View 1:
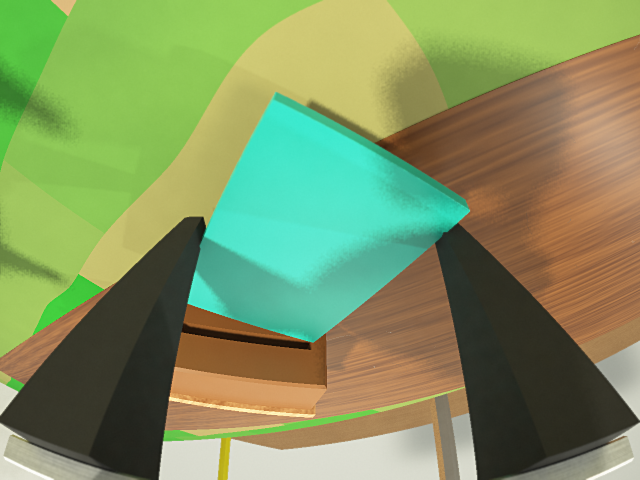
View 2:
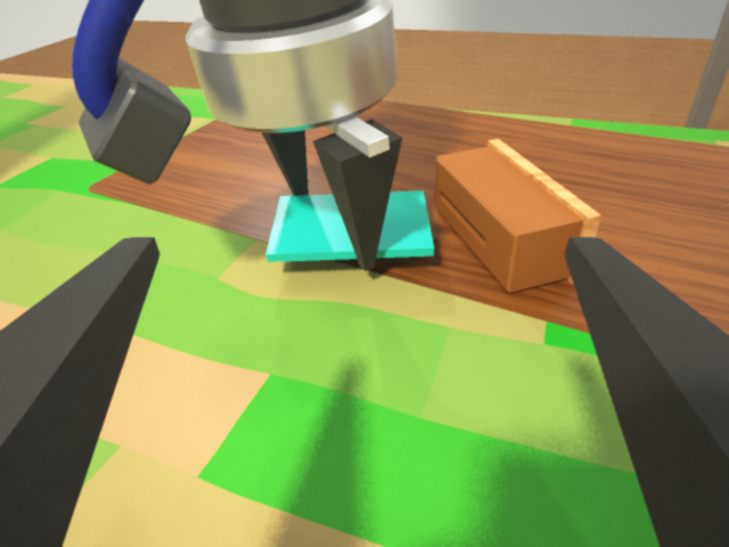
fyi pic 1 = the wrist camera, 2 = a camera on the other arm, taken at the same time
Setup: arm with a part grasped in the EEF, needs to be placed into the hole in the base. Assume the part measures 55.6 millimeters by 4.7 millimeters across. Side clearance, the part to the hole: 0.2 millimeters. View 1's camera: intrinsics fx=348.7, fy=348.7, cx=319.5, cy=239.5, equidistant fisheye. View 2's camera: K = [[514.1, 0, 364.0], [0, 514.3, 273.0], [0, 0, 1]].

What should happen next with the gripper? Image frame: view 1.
Swing the part's rear end 17° left, pivoting on its leading end. Move the part 1.4 mm farther from the camera. Then push it straight in.
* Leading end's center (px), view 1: (248, 318)
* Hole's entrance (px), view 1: (246, 337)
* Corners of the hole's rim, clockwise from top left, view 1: (182, 321), (311, 339), (311, 350), (180, 332)
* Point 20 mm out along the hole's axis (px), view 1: (249, 313)
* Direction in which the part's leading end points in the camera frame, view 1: [-0.51, 0.59, 0.62]
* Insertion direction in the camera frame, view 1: [-0.23, 0.67, 0.71]
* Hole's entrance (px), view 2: (460, 216)
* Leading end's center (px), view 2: (428, 220)
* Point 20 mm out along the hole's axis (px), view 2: (425, 223)
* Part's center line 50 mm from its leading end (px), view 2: (333, 224)
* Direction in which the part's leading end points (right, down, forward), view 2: [1.00, -0.04, -0.03]
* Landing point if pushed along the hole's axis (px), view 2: (460, 213)
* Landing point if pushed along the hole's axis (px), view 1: (246, 340)
